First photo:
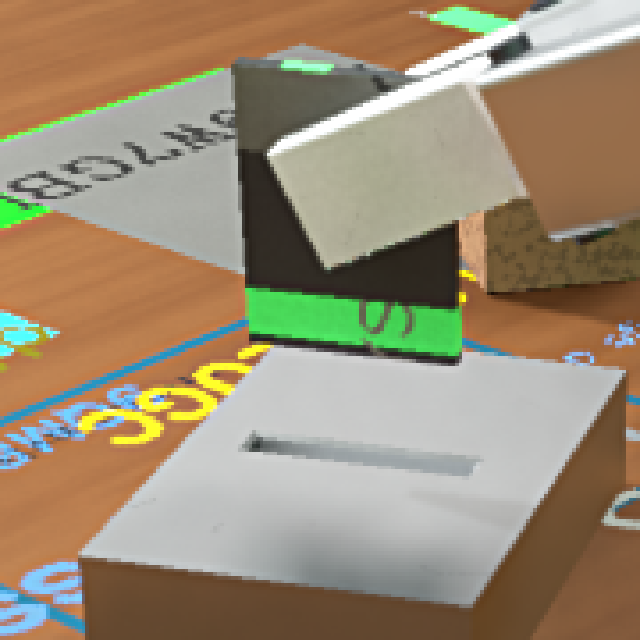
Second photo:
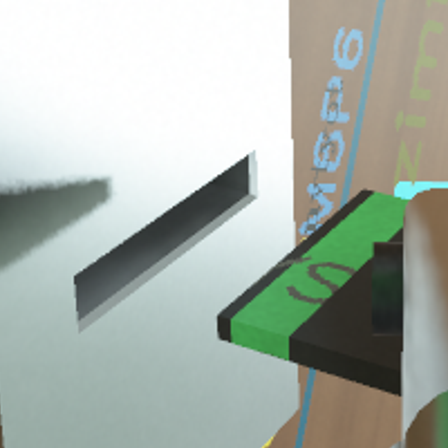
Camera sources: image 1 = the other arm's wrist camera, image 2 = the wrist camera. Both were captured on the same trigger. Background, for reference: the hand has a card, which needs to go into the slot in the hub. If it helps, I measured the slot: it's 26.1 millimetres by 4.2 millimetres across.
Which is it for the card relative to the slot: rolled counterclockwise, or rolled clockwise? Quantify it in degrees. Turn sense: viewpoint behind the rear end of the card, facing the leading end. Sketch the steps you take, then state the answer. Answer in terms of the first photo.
Across its leading end, its midline runs from (252, 340) to (459, 364)
Matched to the slot, that would run from (252, 340) to (459, 364)
So it's rolled about 0°
So: 0°
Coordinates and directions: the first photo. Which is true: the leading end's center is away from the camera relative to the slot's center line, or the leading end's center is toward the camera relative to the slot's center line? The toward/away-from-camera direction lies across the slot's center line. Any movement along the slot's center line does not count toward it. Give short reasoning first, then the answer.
The first photo: leading end at (355, 352), slot at (360, 453)
The second photo: leading end at (295, 256), slot at (175, 232)
Let g be the gap along the axis, d the offset away from the first photo's camera, and s the offset to the right in the first photo
s ≈ -0.1 mm
In the first photo it looks 11.2 mm out along the axis: 0.91 g + 0.42 d = 11.2
In the second photo it looks -0.7 mm across the axis (down is positive): 0.59 d + 0.81 s = -0.7
Solving: g = 12.8 mm, d = -1.0 mm
So: toward
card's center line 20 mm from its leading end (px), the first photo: (347, 179)
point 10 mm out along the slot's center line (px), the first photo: (357, 372)
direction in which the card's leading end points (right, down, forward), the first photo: [-0.02, 0.86, 0.51]
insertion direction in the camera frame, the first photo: [-0.03, 0.86, 0.51]
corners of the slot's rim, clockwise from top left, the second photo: (79, 278), (253, 155), (254, 194), (82, 324)
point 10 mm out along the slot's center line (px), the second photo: (269, 258)
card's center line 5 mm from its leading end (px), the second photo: (346, 270)
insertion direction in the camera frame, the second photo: [-0.87, -0.13, 0.47]
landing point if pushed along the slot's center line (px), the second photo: (173, 223)
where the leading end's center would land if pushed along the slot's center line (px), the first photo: (360, 458)
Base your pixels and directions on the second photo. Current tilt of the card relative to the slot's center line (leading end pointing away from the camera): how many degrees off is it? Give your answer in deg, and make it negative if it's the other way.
0
